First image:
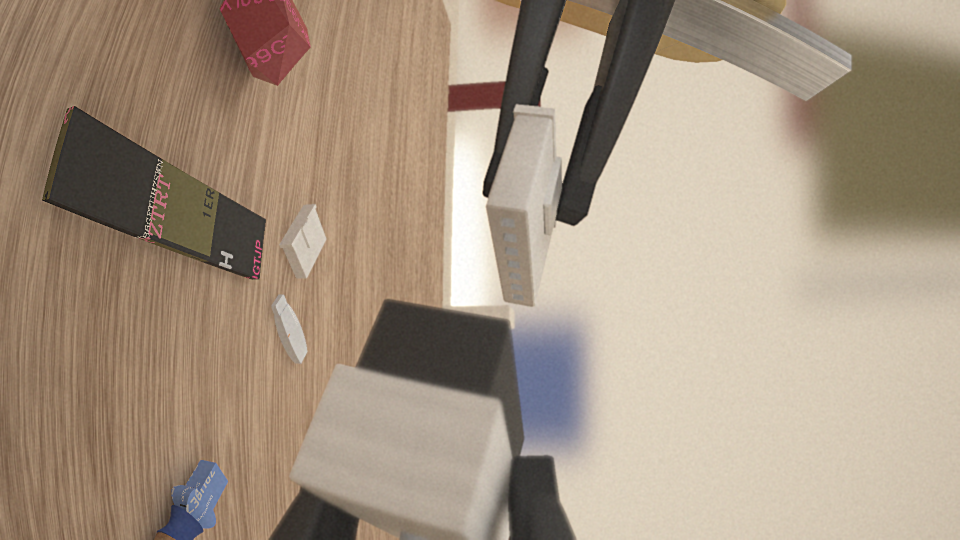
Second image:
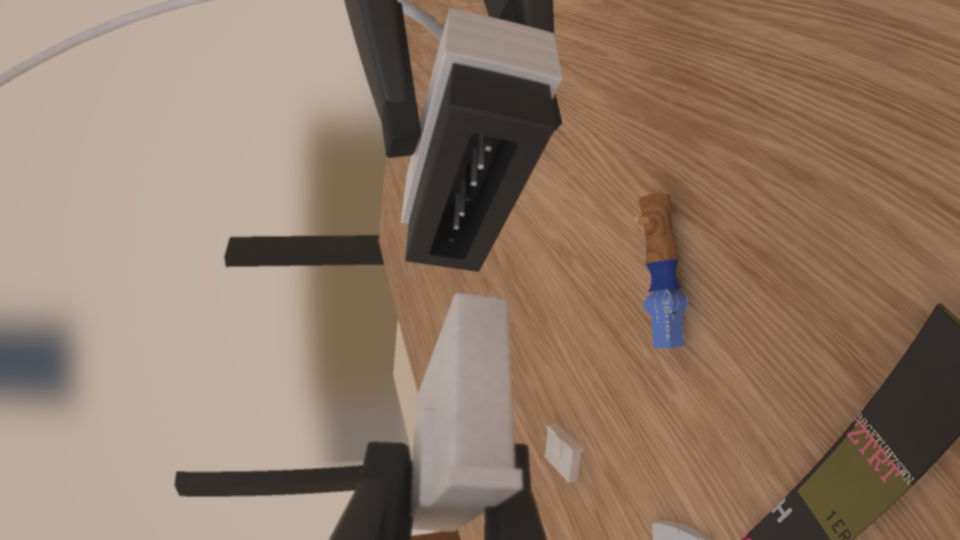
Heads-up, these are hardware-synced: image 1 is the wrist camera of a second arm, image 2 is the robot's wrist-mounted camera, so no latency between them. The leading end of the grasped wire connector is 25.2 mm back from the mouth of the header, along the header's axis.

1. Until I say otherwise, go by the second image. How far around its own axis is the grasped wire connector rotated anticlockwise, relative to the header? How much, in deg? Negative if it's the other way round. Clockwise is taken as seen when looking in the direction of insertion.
1
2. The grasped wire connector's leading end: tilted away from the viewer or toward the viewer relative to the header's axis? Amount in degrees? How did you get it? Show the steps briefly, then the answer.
Leading end at [455, 355]
20 mm back along its center line: [452, 490]
If it were straight, that would be at [451, 493]
The difference has a component of 1.6 px toward the viewer
At about 0.73 px/mm, that's 1.6 / 0.73 = 2.2 mm
Its tail end leans asin(2.2 / 20) = 6° that way, so its leading end points away from the viewer
Final answer: 6 degrees away
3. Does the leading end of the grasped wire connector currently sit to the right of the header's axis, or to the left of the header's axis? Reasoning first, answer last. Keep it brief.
Leading end at [455, 355], header at [467, 206]
Gap along the axis ≈ 25.2 mm
Pushed straight in, it lands at [459, 216]
Its miss has a component of 7.5 px to the left
Scale that way ≈ 5.94 px/mm
Offset = 7.5 / 5.94 = 1.3 mm
Final answer: left
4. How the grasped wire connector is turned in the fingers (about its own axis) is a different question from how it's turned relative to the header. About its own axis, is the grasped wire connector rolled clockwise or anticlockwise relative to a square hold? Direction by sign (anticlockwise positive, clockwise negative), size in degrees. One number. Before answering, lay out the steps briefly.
Across its leading end, its midline runs from [432, 352] to [477, 358]
Square in the fingers, that would run from [432, 355] to [478, 355]
So it's rolled about 16° clockwise
Final answer: -16
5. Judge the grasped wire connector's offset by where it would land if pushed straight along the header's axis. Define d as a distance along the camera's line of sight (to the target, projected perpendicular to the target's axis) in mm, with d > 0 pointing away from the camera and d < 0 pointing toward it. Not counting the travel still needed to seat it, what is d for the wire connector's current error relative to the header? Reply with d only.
2.9
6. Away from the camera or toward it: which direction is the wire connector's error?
Away from the camera.
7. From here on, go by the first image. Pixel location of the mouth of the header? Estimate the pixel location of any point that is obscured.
[469, 382]
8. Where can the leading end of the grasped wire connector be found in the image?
[513, 264]
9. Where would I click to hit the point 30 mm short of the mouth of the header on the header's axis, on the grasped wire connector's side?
[515, 232]
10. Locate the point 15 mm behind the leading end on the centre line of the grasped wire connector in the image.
[531, 199]
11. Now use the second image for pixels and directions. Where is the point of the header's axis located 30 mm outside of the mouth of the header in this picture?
[463, 381]
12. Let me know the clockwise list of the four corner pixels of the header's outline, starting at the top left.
[471, 132], [519, 142], [464, 260], [428, 254]
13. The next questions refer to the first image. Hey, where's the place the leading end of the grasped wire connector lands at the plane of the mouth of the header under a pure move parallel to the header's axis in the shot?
[476, 391]
